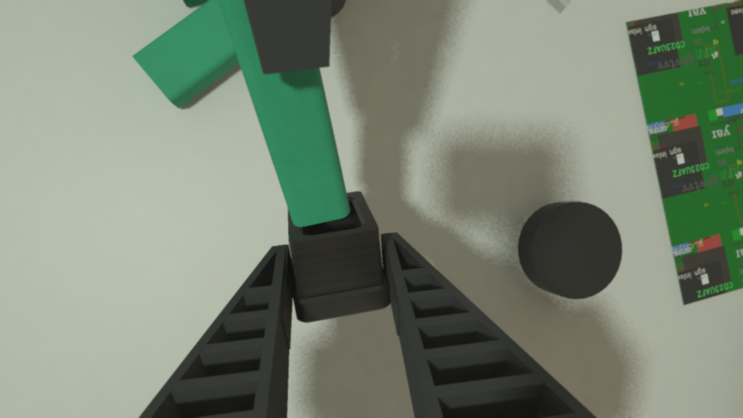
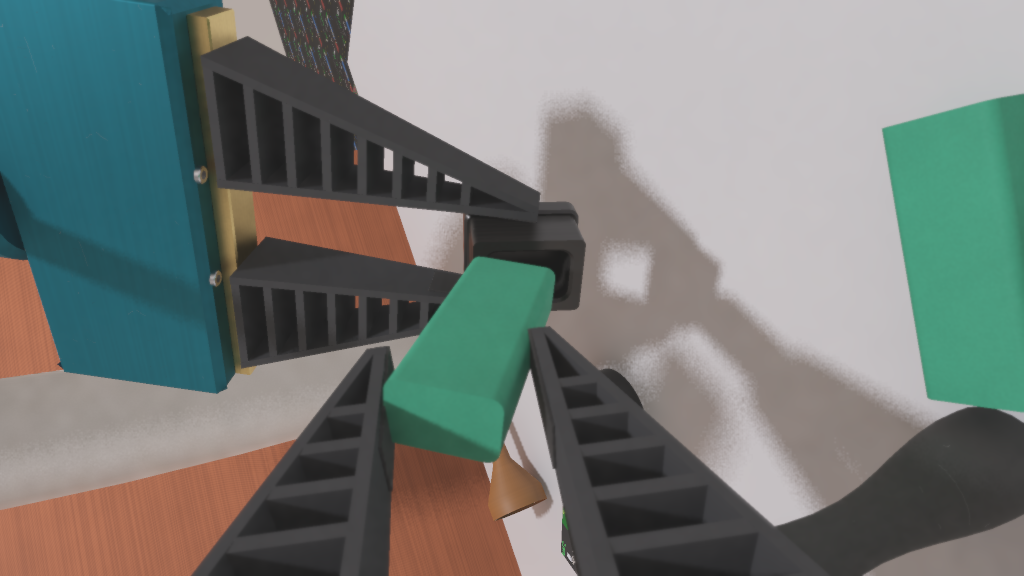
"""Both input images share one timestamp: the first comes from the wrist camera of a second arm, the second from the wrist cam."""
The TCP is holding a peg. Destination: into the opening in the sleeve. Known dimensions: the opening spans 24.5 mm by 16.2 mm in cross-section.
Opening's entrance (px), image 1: [328, 213]
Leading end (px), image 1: [318, 193]
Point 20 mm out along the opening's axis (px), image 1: [319, 146]
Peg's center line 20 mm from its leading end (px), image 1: [301, 130]
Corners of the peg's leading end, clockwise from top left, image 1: [289, 174], [340, 163], [351, 216], [292, 228]
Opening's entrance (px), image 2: [528, 277]
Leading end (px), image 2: [511, 287]
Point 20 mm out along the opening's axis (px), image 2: [538, 316]
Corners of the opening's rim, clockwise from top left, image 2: [486, 253], [572, 251], [567, 299], [485, 302]
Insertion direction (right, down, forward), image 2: [-0.12, -0.52, 0.85]
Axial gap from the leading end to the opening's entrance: 9 mm
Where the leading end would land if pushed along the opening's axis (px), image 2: [507, 271]
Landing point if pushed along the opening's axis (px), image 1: [322, 223]
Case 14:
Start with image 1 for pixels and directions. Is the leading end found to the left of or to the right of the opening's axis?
Left
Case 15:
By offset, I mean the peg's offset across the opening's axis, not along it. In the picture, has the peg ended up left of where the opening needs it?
Yes
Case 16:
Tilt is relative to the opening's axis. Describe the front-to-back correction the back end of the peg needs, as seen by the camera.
Leaning away from the camera
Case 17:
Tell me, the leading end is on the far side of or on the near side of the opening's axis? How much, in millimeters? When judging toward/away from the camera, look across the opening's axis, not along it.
Near side, 6 mm
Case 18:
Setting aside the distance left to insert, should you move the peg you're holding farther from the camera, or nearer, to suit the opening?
Farther
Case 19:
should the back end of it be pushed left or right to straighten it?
right
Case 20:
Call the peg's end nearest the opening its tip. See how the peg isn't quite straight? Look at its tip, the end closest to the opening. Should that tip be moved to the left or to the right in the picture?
Left
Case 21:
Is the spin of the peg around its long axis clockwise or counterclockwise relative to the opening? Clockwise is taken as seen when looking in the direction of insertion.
Clockwise
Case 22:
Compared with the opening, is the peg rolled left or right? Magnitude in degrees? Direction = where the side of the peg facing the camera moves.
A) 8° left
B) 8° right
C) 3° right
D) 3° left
D
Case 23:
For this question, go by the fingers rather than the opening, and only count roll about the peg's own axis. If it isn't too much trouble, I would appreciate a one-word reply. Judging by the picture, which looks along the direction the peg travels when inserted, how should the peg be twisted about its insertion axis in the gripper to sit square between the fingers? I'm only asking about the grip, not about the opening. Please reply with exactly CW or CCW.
CCW
